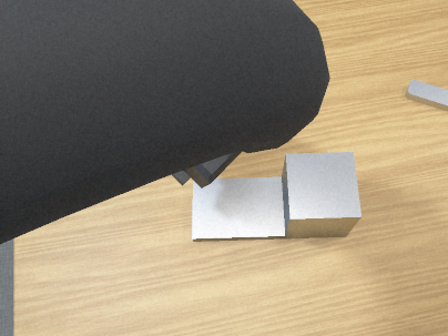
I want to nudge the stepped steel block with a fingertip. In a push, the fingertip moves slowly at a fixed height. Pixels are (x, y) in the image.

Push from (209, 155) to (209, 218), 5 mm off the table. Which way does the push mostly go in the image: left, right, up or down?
down

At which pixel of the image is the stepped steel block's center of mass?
(300, 199)

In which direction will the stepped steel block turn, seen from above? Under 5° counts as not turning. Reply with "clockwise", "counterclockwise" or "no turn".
counterclockwise
